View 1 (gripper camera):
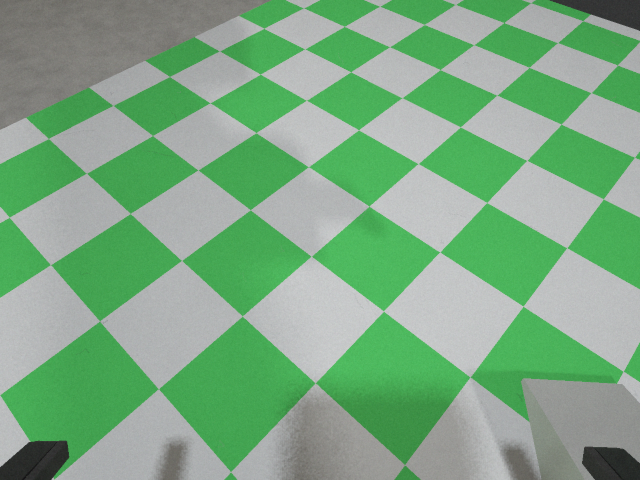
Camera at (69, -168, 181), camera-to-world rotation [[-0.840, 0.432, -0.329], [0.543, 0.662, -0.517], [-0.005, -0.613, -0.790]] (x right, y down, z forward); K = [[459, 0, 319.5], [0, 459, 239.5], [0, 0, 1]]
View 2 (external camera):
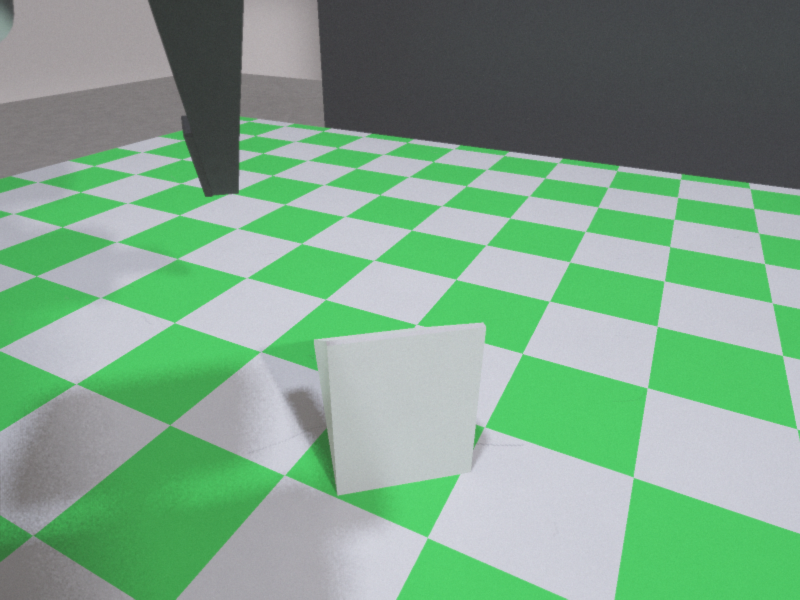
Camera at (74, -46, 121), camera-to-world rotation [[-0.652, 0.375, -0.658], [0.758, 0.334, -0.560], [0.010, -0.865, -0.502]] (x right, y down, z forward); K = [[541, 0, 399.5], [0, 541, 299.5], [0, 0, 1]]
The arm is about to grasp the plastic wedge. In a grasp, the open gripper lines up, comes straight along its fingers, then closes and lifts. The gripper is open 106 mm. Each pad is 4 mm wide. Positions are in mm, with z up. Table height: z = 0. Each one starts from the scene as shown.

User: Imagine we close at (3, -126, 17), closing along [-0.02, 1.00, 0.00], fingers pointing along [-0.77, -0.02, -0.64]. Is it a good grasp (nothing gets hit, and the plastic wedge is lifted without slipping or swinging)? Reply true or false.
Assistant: false

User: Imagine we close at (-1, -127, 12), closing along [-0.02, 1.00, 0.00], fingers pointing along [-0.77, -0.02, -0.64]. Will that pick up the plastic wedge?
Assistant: No.

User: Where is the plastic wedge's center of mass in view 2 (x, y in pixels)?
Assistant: (387, 379)

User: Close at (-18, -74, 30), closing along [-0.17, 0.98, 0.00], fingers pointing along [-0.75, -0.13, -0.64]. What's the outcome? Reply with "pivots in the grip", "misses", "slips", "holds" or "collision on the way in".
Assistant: collision on the way in

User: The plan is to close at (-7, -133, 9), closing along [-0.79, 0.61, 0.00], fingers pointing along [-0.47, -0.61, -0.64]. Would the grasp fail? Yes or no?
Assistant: No

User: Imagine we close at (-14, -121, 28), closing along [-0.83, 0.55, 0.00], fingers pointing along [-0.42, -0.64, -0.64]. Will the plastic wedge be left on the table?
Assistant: No

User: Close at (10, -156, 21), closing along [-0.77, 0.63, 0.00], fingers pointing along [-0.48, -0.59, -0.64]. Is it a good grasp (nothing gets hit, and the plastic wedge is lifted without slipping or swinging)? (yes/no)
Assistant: no

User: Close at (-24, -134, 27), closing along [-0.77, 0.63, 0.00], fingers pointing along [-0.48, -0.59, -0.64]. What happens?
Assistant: It's held firmly, and lifts cleanly.

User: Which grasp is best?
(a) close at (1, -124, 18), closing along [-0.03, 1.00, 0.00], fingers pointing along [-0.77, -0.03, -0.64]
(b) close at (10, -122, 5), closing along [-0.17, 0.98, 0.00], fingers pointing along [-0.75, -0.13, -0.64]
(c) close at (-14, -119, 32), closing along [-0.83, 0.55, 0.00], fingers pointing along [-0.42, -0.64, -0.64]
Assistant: (c)

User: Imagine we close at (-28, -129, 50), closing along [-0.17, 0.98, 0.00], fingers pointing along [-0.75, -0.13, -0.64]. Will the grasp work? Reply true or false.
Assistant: false

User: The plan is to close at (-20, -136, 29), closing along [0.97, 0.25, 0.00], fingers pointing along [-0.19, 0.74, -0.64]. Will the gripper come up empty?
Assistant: Yes
